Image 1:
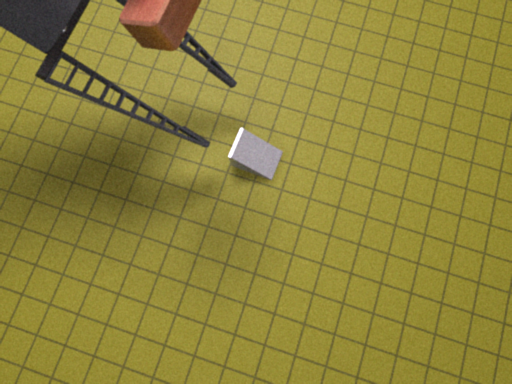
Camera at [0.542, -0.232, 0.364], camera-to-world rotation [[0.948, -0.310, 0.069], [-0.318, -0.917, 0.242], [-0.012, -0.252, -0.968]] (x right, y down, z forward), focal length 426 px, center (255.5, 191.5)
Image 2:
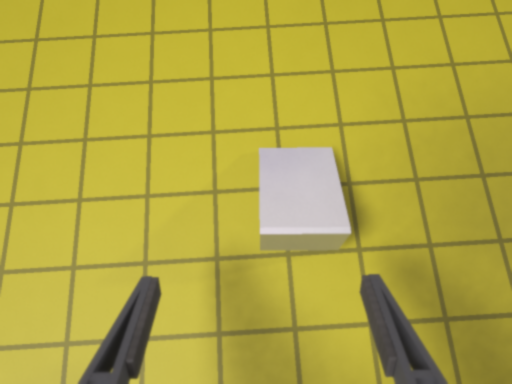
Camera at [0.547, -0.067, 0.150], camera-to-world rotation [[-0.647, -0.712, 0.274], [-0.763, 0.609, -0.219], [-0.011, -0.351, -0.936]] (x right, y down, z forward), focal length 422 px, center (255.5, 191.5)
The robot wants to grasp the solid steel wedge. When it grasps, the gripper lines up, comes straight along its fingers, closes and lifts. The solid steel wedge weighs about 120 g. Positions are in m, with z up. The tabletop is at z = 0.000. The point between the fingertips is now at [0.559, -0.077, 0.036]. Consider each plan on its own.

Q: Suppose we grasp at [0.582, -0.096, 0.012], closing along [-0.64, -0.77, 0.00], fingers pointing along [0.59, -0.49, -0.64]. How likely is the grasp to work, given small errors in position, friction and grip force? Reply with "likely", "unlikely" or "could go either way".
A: could go either way

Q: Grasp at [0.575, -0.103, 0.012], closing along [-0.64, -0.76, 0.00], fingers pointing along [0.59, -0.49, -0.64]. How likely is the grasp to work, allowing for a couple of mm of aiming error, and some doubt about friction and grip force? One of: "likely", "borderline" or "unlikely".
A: likely

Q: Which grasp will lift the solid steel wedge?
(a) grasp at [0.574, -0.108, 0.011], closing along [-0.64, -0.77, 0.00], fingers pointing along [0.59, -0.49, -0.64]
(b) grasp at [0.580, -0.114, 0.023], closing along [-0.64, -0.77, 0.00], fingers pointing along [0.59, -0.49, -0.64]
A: (a)

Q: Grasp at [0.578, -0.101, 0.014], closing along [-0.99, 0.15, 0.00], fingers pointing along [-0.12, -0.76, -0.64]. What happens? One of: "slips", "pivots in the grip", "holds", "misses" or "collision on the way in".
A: slips

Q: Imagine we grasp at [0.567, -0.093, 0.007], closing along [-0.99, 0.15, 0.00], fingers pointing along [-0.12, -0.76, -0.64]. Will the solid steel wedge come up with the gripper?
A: No.

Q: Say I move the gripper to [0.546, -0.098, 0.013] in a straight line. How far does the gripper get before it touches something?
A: All the way

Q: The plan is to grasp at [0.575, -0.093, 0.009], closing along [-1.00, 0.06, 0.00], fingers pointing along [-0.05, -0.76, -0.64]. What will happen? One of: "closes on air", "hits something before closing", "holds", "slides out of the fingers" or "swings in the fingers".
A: slides out of the fingers

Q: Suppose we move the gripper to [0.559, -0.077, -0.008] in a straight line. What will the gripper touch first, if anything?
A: The table

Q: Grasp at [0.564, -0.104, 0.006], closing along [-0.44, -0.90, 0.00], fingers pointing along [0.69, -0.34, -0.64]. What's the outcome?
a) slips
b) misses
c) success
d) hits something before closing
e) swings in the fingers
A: c

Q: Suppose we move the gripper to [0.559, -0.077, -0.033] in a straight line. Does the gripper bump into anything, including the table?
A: Yes.
